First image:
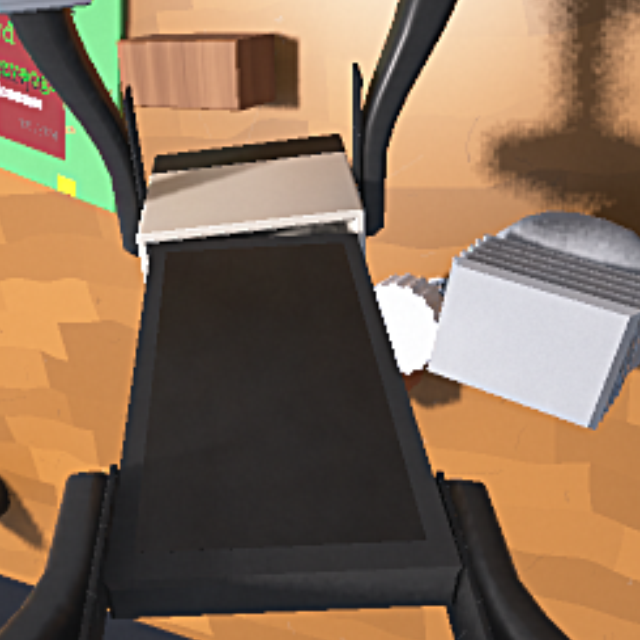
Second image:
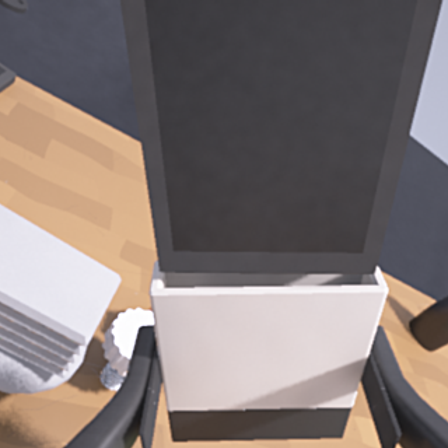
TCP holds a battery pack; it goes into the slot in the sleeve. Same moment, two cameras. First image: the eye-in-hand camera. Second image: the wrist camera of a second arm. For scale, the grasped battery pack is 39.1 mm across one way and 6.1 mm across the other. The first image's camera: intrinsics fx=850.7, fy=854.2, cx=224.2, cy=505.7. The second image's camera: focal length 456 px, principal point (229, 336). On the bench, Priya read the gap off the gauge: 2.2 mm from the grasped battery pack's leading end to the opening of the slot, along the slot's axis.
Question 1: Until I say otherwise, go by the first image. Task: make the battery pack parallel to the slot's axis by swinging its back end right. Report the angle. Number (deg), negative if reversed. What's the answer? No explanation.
-1
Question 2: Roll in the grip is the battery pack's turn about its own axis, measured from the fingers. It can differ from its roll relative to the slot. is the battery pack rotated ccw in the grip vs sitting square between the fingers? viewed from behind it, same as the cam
yes
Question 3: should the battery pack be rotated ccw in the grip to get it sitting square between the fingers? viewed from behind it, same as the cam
no
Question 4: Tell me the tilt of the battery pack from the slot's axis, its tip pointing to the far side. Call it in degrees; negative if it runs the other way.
-1
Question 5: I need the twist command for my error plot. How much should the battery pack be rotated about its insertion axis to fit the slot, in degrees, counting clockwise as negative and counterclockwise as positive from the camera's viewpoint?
4°
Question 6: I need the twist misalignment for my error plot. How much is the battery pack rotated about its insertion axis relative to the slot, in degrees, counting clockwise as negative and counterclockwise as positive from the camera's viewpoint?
-4°
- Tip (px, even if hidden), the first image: (254, 251)
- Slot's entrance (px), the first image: (252, 250)
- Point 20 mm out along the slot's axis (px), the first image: (253, 296)
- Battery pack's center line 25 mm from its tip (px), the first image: (259, 312)
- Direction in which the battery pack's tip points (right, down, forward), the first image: [-0.01, -0.64, 0.76]
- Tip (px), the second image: (265, 266)
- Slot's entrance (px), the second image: (267, 273)
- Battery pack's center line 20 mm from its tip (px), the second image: (270, 159)
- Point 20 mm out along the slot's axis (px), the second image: (274, 172)
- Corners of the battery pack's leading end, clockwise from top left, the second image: (167, 258), (365, 260), (370, 274), (163, 272)
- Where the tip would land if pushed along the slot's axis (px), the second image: (265, 275)
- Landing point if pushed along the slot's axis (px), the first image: (253, 247)
